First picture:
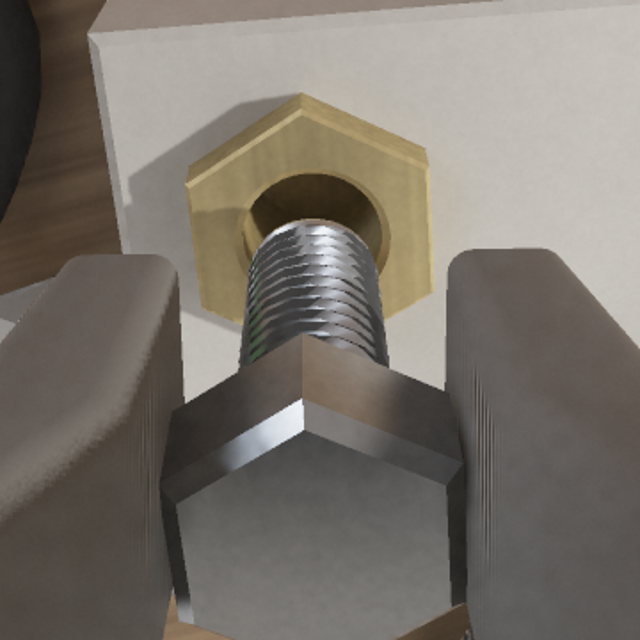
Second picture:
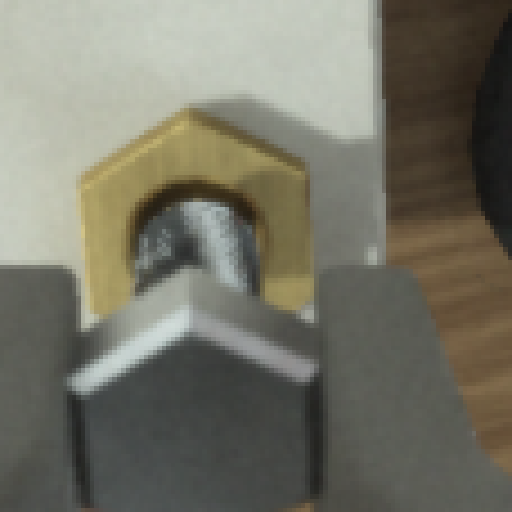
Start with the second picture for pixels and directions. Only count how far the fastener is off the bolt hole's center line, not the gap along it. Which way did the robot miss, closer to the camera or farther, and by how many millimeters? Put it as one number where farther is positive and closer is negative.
-1 mm
